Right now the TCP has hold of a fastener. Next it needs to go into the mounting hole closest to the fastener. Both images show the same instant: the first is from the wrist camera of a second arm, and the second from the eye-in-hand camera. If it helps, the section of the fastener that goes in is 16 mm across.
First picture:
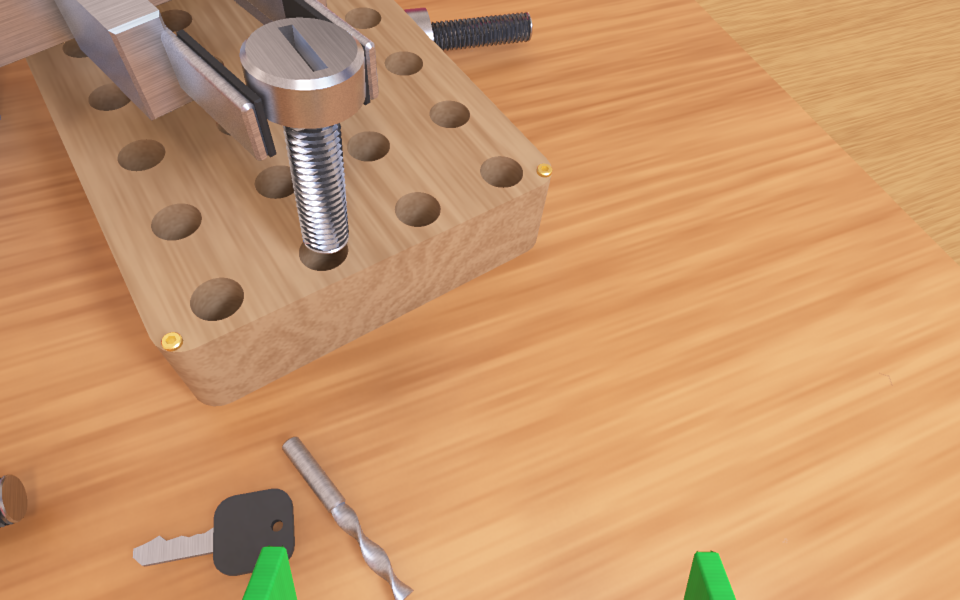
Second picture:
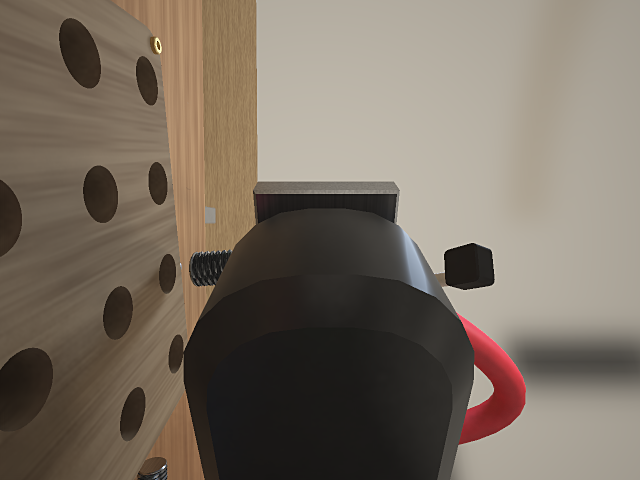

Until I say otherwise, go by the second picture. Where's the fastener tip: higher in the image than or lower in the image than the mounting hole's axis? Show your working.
Leading end at (195, 269), mounting hole at (168, 273)
Gap along the axis ≈ 11.0 mm
Pushed straight in, it lands at (171, 269)
Its miss has a component of 4.5 px up in the image
Scale that way ≈ 2.27 px/mm
Offset = 4.5 / 2.27 = 2.0 mm
=> higher
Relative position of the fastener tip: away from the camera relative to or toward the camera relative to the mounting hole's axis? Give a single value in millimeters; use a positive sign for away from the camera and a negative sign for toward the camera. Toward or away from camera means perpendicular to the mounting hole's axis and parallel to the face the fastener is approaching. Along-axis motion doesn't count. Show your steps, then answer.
The second picture: leading end at (195, 269), mounting hole at (168, 273)
The first picture: leading end at (326, 237), mounting hole at (323, 251)
Let g be the gap along the axis, d the offset away from the second picture's camera, and s the offset downward in the second picture
s ≈ -2.0 mm
In the second picture it looks 11.3 mm out along the axis: 0.92 g + 0.39 d = 11.3
In the first picture it looks 4.3 mm out along the axis: 0.62 g - 0.78 d + 0.04 s = 4.3
Solving: g = 11.0 mm, d = 3.1 mm
=> 3.1
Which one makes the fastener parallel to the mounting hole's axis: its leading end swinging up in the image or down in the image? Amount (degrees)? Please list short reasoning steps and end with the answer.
Leading end at (195, 269)
10 mm back along its center line: (217, 267)
If it were straight, that would be at (218, 269)
The difference has a component of 1.4 px up in the image
At about 2.25 px/mm, that's 1.4 / 2.25 = 0.6 mm
Its tail end leans asin(0.6 / 10) = 3° that way, so its leading end points down in the image
=> 3° up
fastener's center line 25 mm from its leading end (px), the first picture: (319, 183)
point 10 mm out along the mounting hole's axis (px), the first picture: (319, 233)
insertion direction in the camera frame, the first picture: [-0.07, 0.54, 0.84]
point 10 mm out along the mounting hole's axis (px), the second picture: (190, 273)
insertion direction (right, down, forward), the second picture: [-1.00, 0.00, 0.00]
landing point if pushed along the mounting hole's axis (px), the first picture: (330, 257)
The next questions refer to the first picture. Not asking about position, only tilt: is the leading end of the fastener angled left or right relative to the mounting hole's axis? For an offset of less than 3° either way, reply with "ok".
left
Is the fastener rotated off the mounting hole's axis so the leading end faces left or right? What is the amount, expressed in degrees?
4° left
